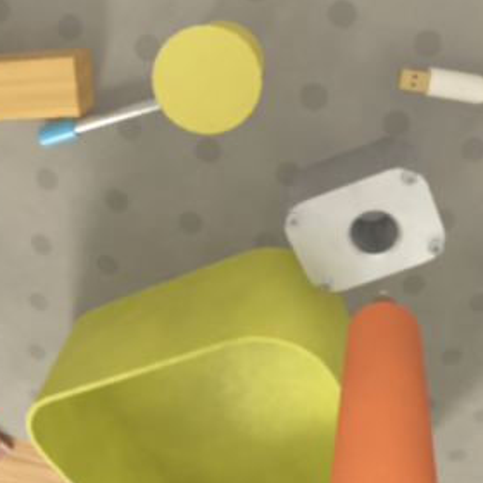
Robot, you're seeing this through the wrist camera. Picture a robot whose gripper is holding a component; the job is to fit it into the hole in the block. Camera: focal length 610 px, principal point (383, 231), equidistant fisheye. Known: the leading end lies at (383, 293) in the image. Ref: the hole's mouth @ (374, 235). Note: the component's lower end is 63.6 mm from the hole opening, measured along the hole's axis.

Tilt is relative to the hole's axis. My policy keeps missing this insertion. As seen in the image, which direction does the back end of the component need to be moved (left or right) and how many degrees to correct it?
Right, 3.0 degrees
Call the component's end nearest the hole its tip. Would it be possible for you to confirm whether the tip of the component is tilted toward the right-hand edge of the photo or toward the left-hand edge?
It is tilted toward the right-hand edge.
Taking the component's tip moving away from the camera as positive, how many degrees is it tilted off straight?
9.7°
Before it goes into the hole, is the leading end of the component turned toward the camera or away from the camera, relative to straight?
away
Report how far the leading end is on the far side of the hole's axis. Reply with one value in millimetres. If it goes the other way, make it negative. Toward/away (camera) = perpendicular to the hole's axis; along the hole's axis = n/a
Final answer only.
-14.9
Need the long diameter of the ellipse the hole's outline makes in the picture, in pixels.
49
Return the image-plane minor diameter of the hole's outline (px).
43
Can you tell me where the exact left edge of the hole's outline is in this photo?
(350, 238)
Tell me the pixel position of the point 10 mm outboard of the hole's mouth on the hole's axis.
(376, 247)
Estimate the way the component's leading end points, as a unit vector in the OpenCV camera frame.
[0.00, -0.32, 0.95]
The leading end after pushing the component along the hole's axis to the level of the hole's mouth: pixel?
(372, 201)
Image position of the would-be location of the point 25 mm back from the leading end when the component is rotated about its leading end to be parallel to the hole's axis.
(390, 346)
